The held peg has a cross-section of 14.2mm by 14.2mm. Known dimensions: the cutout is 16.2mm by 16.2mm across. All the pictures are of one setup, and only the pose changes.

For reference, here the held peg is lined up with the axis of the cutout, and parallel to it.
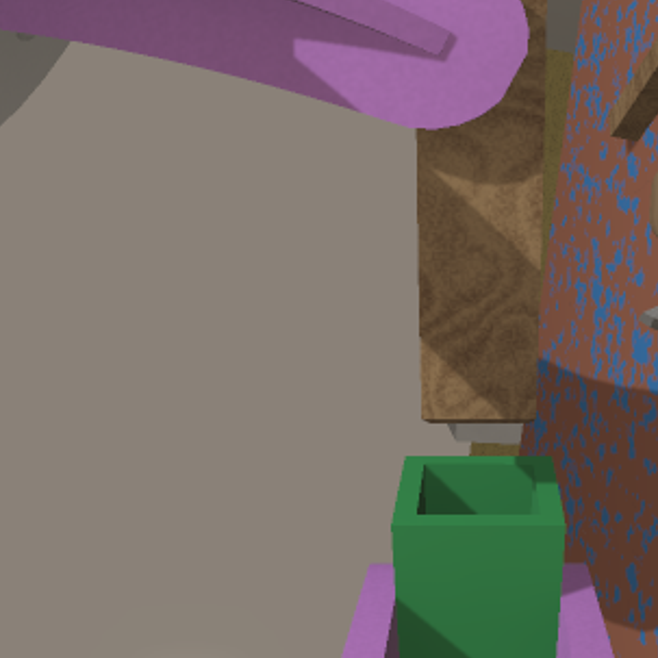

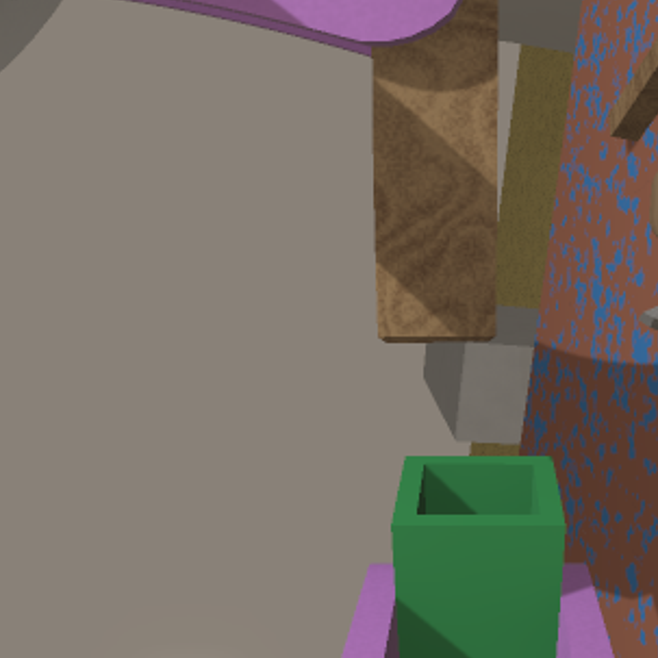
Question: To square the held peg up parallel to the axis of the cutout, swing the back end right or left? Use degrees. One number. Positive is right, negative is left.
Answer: 0
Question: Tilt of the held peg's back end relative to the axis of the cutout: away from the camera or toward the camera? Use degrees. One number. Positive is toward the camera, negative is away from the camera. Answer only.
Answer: -3

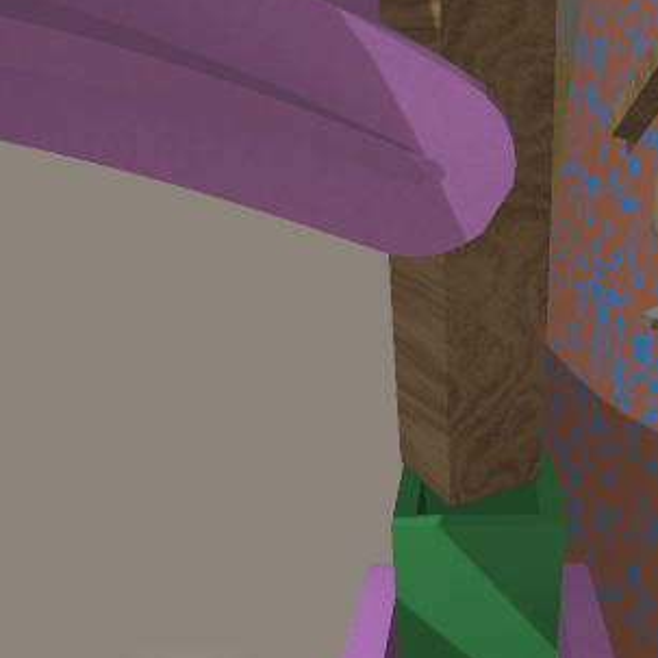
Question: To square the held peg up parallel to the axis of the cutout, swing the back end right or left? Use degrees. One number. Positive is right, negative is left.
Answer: 0
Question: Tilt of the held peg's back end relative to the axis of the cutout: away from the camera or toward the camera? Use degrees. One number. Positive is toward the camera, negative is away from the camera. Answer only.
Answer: 7

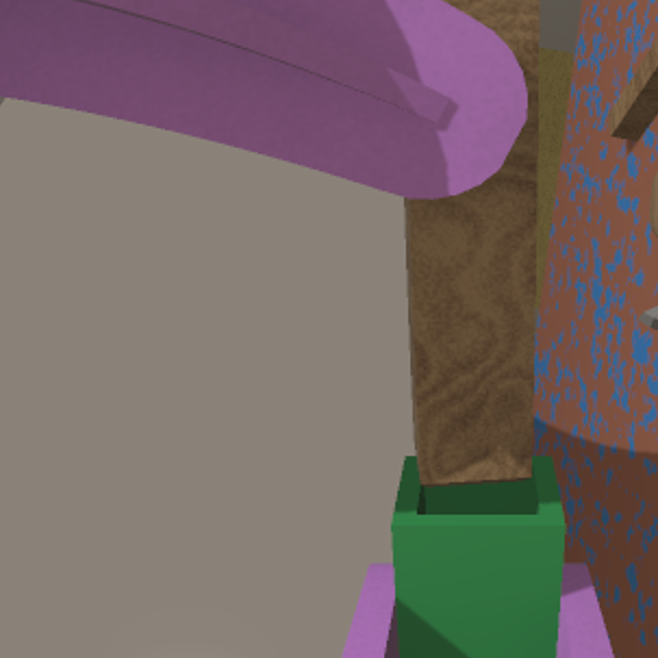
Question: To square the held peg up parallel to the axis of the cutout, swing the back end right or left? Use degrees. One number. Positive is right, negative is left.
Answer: 1
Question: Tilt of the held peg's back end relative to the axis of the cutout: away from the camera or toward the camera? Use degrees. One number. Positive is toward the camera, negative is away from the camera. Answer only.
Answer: 1

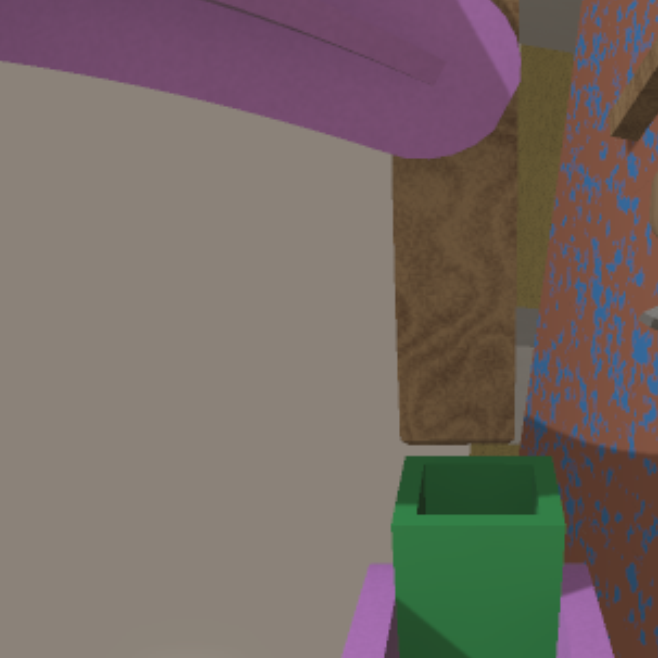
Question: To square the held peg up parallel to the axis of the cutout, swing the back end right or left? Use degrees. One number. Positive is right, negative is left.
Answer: 0
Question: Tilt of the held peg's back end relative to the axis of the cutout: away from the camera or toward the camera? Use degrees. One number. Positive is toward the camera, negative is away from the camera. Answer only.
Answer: -3
